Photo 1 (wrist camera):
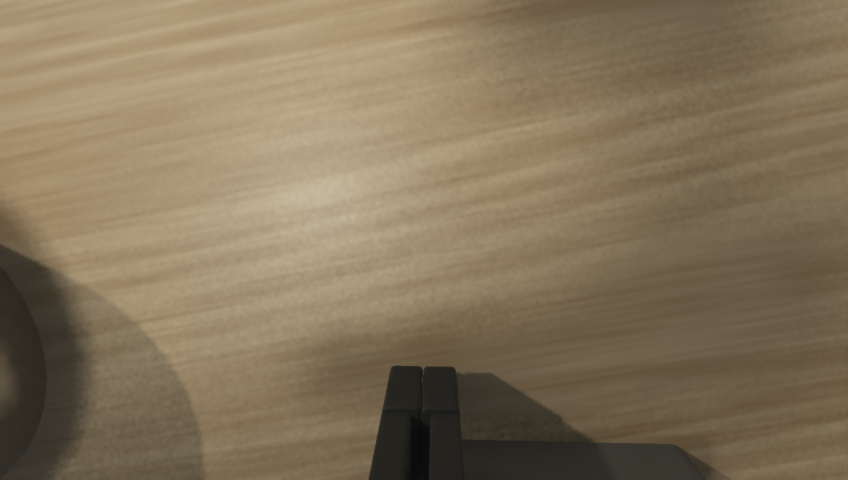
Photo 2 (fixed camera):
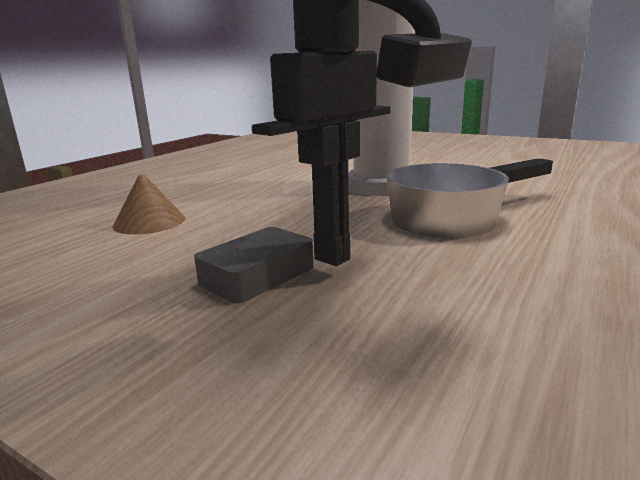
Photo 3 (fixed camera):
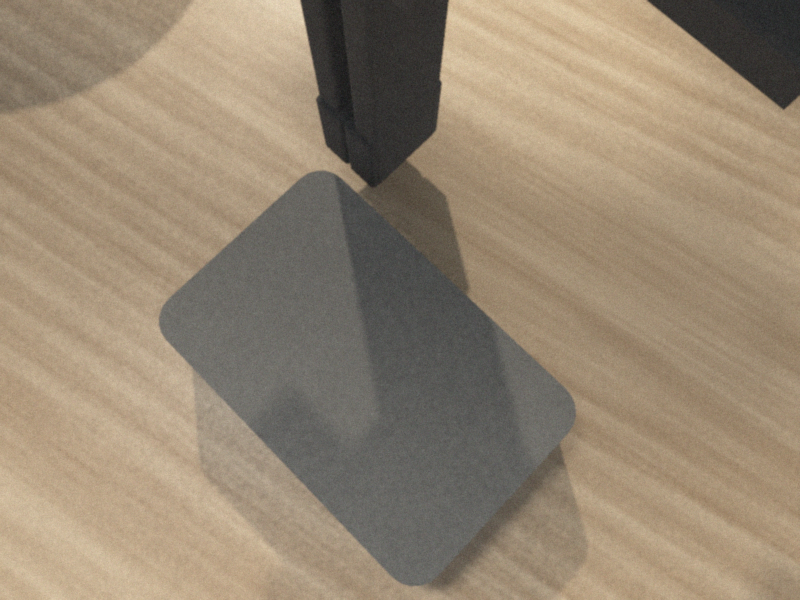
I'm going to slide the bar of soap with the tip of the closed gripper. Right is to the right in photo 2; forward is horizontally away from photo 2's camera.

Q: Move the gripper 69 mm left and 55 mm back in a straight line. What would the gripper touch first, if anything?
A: The bar of soap
